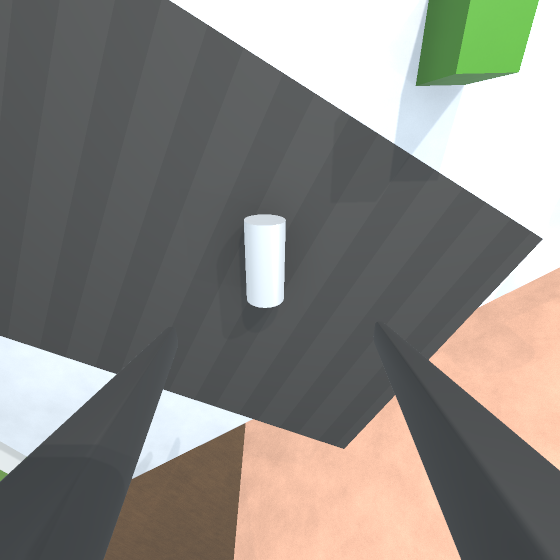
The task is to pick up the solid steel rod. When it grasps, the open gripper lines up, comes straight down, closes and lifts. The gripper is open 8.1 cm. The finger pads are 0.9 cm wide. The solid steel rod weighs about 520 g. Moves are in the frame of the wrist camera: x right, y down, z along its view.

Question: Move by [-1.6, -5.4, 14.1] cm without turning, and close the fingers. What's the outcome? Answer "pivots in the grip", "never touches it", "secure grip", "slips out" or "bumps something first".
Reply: secure grip

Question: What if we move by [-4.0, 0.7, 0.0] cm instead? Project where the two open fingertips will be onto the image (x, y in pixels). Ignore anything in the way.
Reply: [79, 352] and [278, 346]

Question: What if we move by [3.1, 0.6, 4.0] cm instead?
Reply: [259, 333] and [407, 329]

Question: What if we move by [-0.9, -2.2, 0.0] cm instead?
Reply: [155, 281] and [352, 276]

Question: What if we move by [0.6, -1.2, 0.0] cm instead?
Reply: [191, 306] and [389, 301]

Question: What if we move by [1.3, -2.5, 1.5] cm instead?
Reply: [217, 273] and [392, 269]

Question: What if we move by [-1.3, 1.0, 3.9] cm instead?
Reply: [177, 339] and [327, 335]

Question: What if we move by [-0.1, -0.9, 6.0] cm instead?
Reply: [208, 302] and [341, 299]
